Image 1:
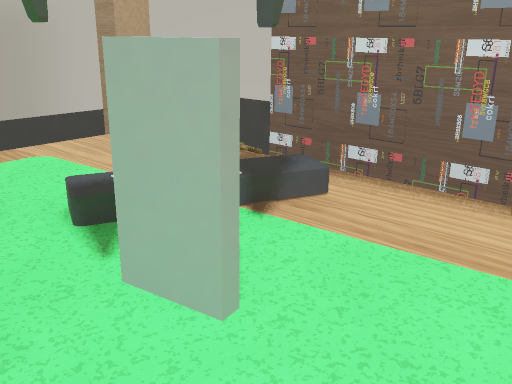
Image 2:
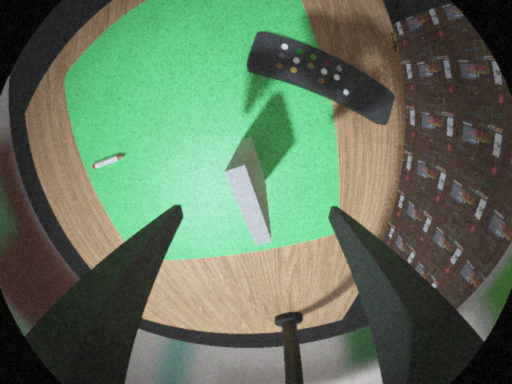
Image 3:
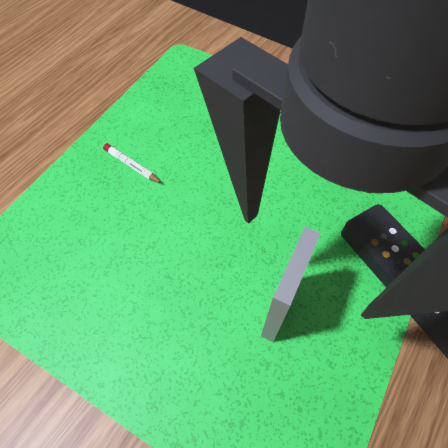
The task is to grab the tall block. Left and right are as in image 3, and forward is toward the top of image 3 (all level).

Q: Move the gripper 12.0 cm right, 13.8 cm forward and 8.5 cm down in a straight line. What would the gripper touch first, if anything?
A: Nothing
